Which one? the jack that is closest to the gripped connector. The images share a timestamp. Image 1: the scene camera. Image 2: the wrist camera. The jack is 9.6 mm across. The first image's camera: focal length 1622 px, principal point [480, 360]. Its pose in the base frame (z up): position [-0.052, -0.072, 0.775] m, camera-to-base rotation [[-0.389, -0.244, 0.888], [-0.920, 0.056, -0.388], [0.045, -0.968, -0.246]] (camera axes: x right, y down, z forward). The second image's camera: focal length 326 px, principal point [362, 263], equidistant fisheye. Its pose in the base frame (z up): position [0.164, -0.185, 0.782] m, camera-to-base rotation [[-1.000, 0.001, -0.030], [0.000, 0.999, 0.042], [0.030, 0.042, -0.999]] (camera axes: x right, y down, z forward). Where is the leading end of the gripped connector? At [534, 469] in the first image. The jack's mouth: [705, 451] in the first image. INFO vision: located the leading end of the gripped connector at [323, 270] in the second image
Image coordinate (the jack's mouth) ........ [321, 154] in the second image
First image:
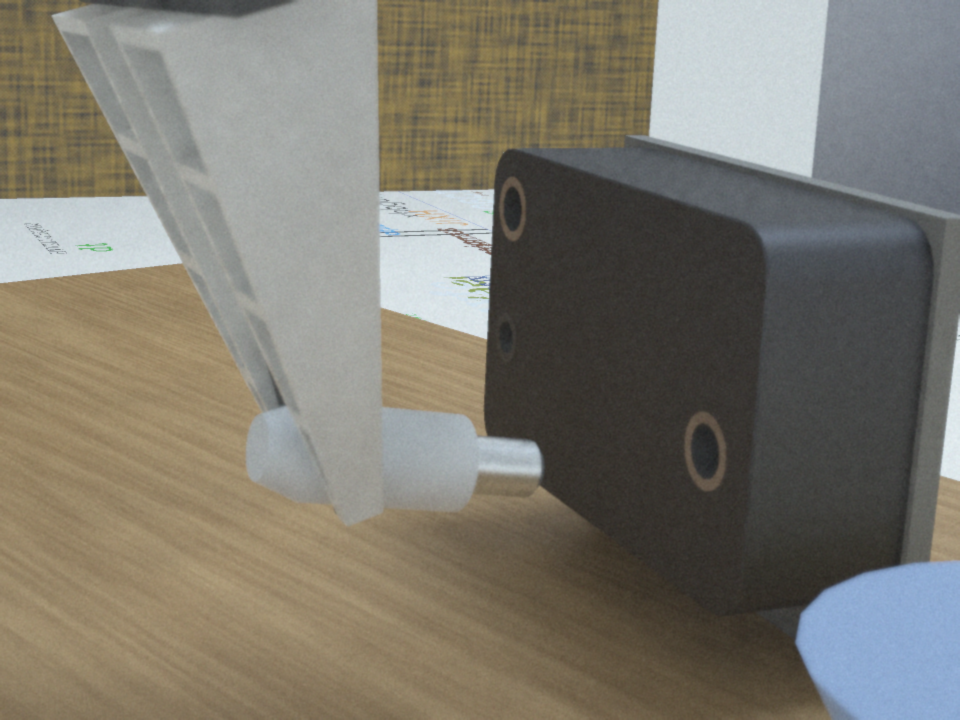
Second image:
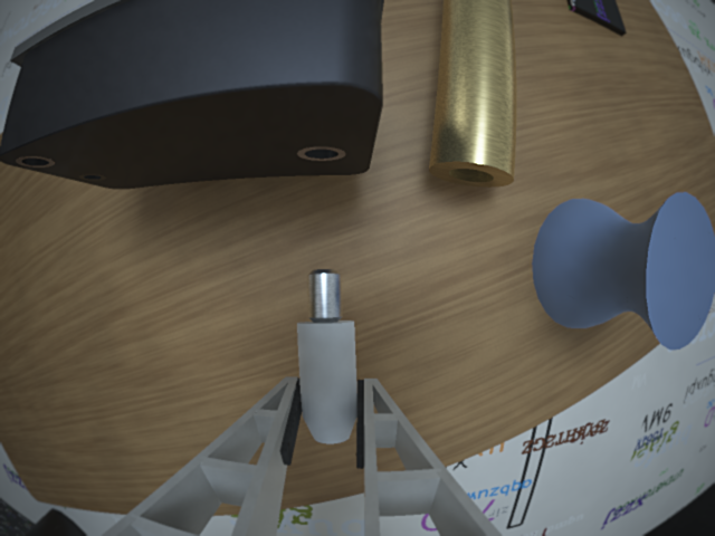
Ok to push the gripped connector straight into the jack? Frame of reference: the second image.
Not yet. Tilt the gripped connector's back end 9.8° away from the camera, pivoting on its tip. Move the gripped connector 0.09 cm left. Then push it straight in.
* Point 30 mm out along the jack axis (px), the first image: [544, 465]
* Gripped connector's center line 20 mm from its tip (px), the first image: [421, 460]
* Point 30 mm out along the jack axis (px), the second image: [320, 262]
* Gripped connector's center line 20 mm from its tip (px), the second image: [326, 344]
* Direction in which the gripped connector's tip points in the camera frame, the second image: [-0.04, -0.99, 0.12]
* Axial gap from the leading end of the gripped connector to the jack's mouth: 3.22 cm
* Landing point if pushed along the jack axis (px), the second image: [324, 154]
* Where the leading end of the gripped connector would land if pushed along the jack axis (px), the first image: [707, 453]
